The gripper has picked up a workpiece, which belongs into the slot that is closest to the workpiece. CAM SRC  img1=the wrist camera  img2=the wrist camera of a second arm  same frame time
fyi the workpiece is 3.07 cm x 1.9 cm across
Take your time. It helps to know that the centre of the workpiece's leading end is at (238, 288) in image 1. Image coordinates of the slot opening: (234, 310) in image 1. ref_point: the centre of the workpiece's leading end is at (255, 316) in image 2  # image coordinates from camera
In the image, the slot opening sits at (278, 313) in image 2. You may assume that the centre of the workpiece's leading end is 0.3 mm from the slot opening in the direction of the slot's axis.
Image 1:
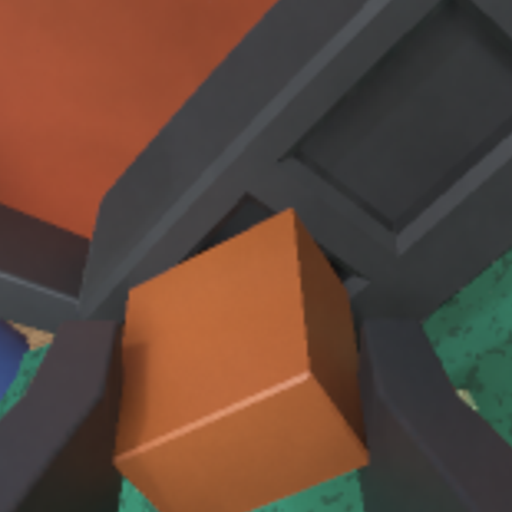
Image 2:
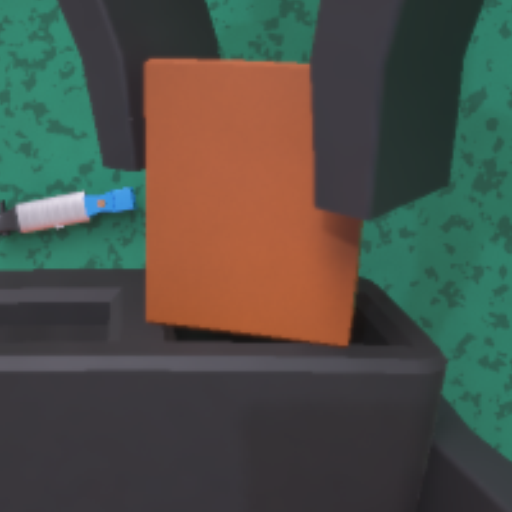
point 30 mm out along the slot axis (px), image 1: (234, 437)
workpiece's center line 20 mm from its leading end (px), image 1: (239, 367)
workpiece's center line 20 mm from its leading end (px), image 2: (262, 192)
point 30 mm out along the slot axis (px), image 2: (289, 129)
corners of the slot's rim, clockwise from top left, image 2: (169, 291), (358, 295), (399, 341), (177, 337)
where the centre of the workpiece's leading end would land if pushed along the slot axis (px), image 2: (255, 318)
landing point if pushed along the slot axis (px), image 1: (238, 287)

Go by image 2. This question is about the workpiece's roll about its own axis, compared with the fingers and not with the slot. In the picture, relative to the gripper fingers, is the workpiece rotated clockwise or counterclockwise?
It's rotated counterclockwise.

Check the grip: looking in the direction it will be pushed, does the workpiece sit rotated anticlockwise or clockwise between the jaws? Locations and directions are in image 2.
It sits rotated anticlockwise between the jaws.

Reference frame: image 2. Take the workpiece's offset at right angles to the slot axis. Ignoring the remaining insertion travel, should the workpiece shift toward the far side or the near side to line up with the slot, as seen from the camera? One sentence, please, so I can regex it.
It should shift toward the far side.

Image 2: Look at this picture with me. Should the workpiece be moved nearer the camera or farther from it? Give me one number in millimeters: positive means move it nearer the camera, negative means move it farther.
-3.4 mm

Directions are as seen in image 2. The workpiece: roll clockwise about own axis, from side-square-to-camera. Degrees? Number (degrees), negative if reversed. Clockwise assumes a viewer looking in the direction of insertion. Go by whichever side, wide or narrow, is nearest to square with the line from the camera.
9

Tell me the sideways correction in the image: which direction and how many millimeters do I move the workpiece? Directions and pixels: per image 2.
Right, 3.5 mm

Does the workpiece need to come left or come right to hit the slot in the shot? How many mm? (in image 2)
Right, 3.5 mm

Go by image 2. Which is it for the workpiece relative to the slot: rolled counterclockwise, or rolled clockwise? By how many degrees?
19° clockwise

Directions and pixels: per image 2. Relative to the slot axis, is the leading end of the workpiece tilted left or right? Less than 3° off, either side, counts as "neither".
neither

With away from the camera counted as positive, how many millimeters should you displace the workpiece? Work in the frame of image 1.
4.8 mm

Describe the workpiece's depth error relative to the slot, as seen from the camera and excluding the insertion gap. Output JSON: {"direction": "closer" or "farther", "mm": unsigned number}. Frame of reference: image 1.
{"direction": "closer", "mm": 4.8}
